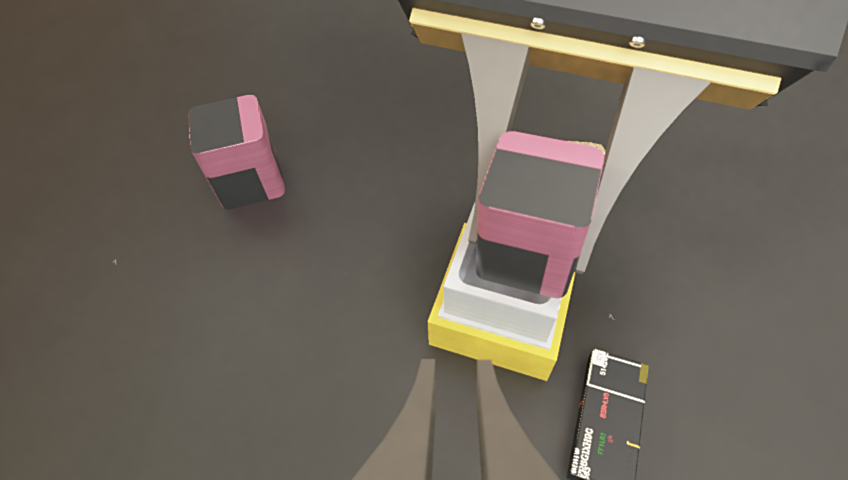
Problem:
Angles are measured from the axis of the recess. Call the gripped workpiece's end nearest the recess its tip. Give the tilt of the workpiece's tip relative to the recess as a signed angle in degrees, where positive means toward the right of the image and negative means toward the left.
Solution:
+2°
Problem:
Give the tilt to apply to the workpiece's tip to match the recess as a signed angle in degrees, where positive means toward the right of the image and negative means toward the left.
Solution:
-2°
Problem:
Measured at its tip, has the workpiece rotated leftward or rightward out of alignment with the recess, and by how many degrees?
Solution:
Rightward, 2°
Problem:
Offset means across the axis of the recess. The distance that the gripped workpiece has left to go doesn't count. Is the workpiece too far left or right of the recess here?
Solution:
right
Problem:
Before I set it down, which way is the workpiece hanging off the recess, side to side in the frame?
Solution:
Right
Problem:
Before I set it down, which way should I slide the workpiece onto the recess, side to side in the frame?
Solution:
Left
